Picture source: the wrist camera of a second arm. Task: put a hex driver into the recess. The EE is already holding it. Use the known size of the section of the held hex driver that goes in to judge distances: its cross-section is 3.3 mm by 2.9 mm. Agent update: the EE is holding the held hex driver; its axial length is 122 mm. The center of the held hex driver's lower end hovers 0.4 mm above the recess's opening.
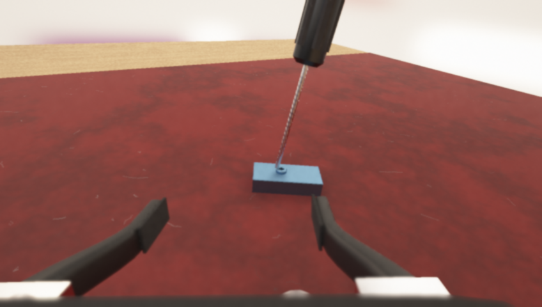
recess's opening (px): (281, 168)
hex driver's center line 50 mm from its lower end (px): (295, 101)
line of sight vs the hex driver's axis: 65 degrees
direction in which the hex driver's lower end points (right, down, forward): [-0.24, 0.89, 0.39]
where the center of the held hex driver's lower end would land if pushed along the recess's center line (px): (276, 168)
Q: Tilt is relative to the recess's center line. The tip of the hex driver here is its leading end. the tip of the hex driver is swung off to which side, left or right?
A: left
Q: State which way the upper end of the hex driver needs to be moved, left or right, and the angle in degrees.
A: Left, 9 degrees
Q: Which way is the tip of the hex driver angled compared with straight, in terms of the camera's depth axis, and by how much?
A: Toward the camera, 8°
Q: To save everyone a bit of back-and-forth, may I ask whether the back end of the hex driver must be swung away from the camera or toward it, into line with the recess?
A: Toward
